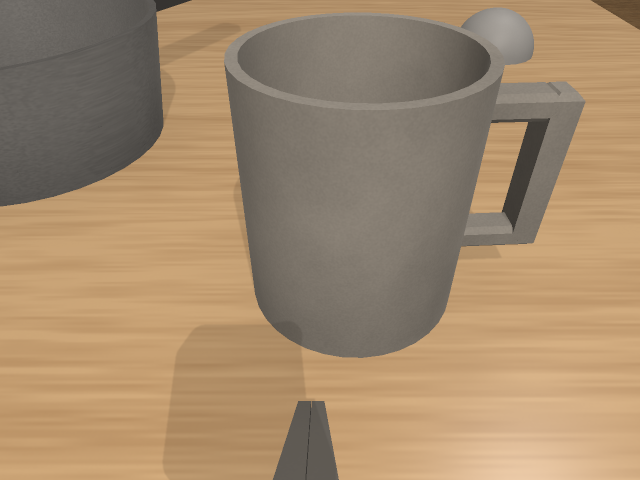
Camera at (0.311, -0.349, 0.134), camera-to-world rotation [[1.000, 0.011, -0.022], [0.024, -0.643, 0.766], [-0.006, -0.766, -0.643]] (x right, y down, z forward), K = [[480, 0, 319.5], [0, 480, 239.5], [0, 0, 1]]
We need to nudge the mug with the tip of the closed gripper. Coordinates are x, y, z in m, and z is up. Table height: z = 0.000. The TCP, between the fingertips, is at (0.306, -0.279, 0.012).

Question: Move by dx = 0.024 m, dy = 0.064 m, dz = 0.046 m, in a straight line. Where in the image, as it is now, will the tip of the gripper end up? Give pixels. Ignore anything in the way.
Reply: (393, 151)

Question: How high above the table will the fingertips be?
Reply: 0.058 m

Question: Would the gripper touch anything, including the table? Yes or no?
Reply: Yes

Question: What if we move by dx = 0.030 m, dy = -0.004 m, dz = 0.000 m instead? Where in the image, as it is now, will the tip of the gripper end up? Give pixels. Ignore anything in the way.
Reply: (424, 431)

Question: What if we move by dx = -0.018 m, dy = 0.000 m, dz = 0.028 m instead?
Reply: (234, 352)

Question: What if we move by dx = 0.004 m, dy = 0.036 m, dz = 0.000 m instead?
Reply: (328, 316)

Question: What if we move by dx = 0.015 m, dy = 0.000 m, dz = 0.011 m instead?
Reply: (367, 394)
